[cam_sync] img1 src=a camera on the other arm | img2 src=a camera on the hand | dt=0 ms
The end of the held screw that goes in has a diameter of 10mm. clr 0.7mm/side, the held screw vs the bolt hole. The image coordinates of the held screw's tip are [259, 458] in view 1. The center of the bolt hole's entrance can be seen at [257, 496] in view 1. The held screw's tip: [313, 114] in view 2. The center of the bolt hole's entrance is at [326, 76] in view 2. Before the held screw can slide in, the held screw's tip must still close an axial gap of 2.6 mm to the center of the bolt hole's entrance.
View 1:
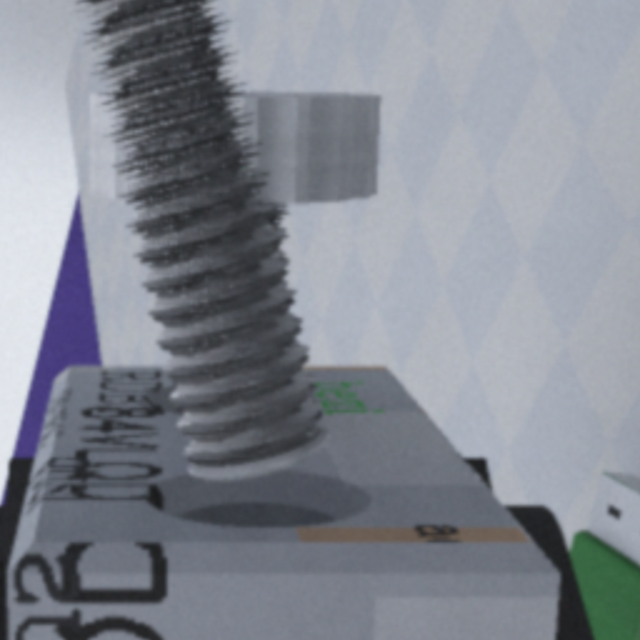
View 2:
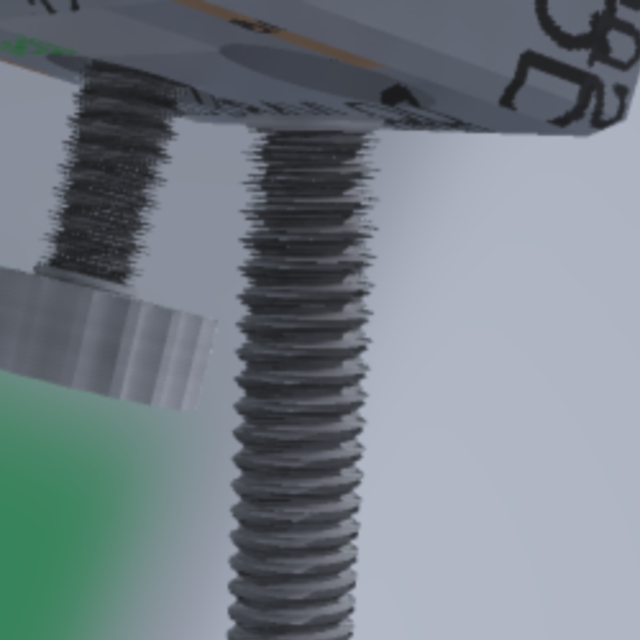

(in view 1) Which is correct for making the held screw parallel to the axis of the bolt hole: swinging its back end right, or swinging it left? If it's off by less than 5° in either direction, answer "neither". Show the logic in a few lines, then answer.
Leading end at [259, 458]
20 mm back along its center line: [189, 164]
If it were straight, that would be at [266, 154]
The difference has a component of 77.4 px left
At about 15.64 px/mm, that's 77.4 / 15.64 = 4.9 mm
Its back end leans asin(4.9 / 20) = 14° that way, so its leading end points right
=> Right
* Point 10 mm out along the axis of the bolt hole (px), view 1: [260, 349]
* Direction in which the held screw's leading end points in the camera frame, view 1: [0.25, 0.93, 0.26]
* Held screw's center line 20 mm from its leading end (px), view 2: [300, 405]
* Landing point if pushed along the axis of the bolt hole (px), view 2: [323, 76]
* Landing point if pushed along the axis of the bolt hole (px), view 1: [259, 495]
